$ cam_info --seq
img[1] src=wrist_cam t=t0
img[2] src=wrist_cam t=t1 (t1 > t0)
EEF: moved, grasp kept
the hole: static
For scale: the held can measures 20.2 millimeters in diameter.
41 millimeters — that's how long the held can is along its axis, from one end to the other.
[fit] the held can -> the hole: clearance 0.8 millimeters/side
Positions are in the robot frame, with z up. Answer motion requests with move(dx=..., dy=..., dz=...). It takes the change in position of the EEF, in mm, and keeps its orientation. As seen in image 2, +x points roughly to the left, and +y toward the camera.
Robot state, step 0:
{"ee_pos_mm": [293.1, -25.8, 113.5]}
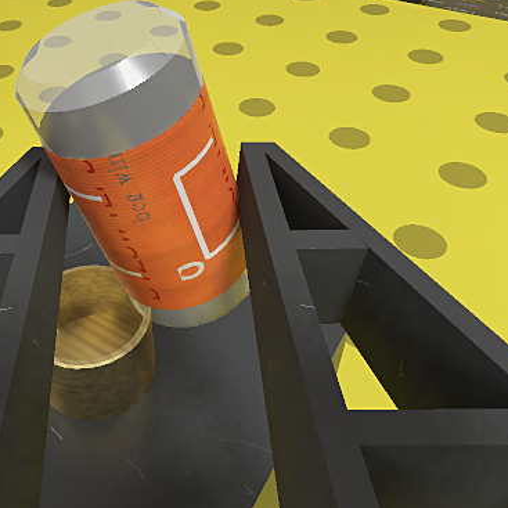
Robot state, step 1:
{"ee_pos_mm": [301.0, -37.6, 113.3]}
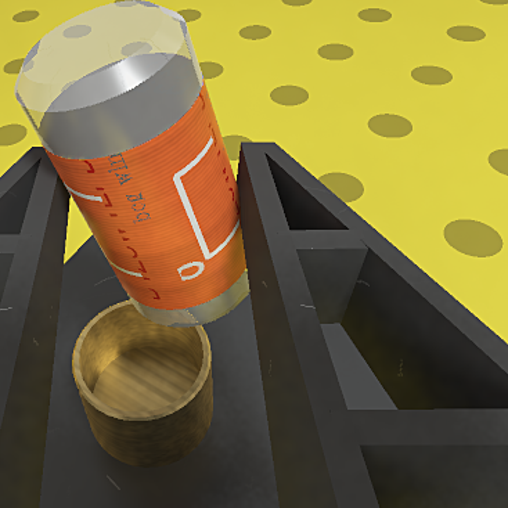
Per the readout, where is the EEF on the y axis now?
-37.6 mm
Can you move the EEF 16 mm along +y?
move(dx=0.0, dy=16.0, dz=0.0)
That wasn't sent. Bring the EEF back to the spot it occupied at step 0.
move(dx=-7.9, dy=11.8, dz=0.2)
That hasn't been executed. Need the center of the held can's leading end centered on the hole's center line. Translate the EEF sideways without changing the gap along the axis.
move(dx=10.3, dy=-0.5, dz=0.0)
